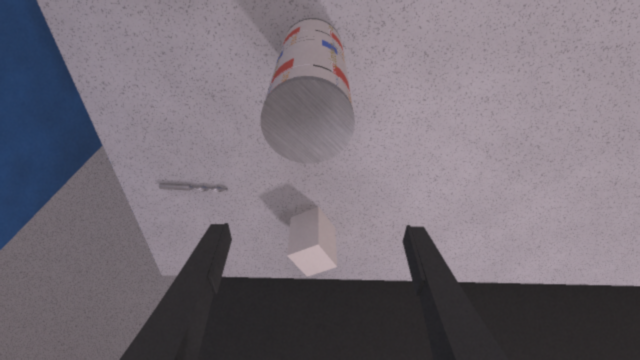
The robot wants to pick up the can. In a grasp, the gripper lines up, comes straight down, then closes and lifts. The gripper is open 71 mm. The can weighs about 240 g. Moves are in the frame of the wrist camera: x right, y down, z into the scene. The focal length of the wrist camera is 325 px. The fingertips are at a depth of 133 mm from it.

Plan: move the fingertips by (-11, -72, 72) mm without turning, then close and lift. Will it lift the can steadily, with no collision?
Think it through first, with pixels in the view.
Open fingertips: (243, 99) and (356, 100)
Their height above the table: 104 mm
Way in: clear.
The fingers overlap it by 30 mm from their tips.
Width at the pads: 53 mm
Once gripped, the pads press on it head-on.
Weight: about 240 g
Center of mass: (310, 79), 1 mm horizontally from the middle of where it's gripped
The pads can hold that.
Answer: Yes.

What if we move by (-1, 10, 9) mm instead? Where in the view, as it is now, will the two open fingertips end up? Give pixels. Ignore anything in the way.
(233, 251) and (396, 252)

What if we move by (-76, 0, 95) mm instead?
(159, 209) and (261, 210)

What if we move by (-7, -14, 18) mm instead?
(225, 195) and (379, 197)

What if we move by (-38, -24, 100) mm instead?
(215, 175) and (314, 177)

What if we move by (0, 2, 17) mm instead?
(240, 230) and (394, 231)

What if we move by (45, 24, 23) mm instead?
(338, 273) and (486, 275)

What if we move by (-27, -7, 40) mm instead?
(200, 205) and (334, 207)

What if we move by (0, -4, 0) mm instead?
(230, 221) and (404, 223)
